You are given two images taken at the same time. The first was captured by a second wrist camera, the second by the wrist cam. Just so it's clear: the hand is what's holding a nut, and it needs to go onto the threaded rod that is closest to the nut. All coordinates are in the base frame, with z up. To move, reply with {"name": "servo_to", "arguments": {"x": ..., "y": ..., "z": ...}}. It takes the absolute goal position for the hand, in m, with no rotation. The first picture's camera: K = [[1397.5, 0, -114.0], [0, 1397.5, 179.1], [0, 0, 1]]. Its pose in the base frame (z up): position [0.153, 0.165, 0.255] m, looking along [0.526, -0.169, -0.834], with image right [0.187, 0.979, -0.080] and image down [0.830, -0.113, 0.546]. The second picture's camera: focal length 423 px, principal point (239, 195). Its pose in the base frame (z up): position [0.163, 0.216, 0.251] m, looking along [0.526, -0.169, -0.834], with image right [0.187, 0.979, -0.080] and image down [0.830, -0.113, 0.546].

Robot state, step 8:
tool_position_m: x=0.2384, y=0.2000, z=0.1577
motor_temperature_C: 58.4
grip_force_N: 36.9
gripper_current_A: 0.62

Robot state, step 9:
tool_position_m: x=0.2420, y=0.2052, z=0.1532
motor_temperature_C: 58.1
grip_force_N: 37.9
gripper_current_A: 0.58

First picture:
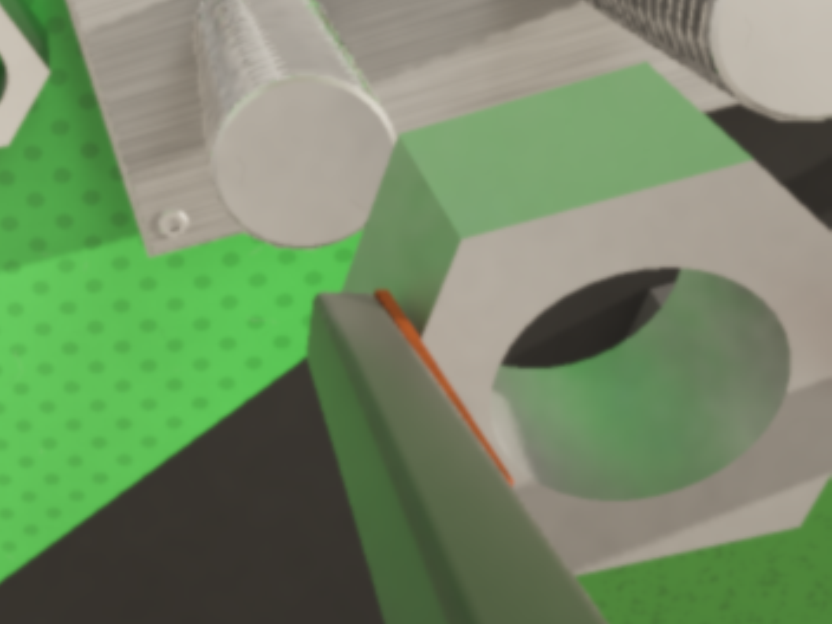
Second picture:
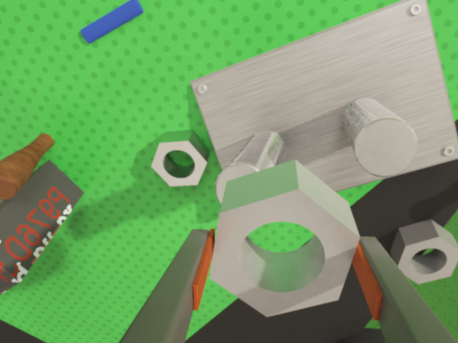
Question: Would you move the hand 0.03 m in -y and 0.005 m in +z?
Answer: {"name": "servo_to", "arguments": {"x": 0.2420, "y": 0.1752, "z": 0.1582}}
